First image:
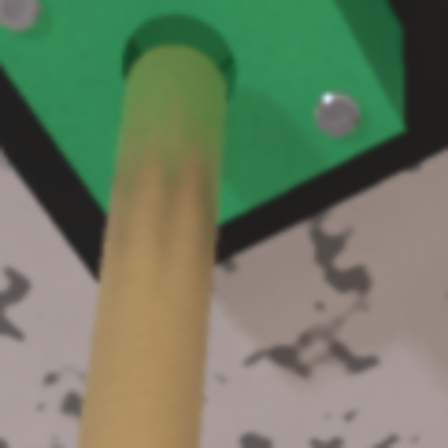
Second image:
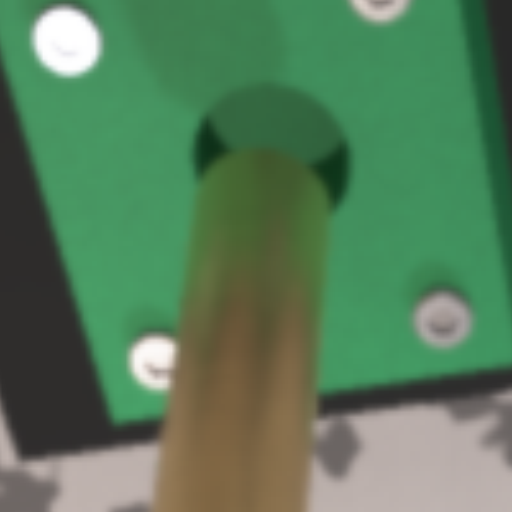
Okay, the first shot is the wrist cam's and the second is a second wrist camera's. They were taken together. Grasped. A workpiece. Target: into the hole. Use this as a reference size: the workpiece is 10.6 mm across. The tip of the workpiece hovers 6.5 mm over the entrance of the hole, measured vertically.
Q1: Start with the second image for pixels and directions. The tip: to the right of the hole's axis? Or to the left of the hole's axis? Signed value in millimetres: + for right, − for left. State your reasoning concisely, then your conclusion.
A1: Tip at [262, 215], hole at [272, 162]
Gap along the axis ≈ 6.5 mm
Pushed straight in, it lands at [267, 171]
Its miss has a component of 3.6 px left
Scale that way ≈ 12.95 px/mm
Offset = 3.6 / 12.95 = 0.3 mm
Final answer: -0.3
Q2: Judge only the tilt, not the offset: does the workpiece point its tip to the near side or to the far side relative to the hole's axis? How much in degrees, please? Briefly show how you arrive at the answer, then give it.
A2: Tip at [262, 215]
30 mm back along its center line: [238, 438]
If it were straight, that would be at [238, 439]
The difference has a component of 1.0 px to the near side
At about 12.76 px/mm, that's 1.0 / 12.76 = 0.1 mm
Its rear end leans asin(0.1 / 30) = 0° that way
Final answer: 0°
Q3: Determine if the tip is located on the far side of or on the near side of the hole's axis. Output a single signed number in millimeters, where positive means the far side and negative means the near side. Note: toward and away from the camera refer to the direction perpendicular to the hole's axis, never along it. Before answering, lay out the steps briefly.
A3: The second image: tip at [262, 215], hole at [272, 162]
The first image: tip at [176, 94], hole at [179, 70]
Let g be the gap along the axis, d the offset away from the second image's camera, and s the offset to the right in the second image
s ≈ -0.3 mm
In the second image it looks 3.7 mm out along the axis: 0.47 g + 0.89 d = 3.7
In the first image it looks 2.3 mm out along the axis: 0.47 g - 0.83 d + 0.3 s = 2.3
Solving: g = 6.4 mm, d = 0.8 mm
Final answer: 0.8
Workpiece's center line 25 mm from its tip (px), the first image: [162, 226]
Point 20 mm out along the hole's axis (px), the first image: [168, 170]
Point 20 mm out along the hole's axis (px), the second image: [257, 301]
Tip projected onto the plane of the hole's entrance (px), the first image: [179, 63]
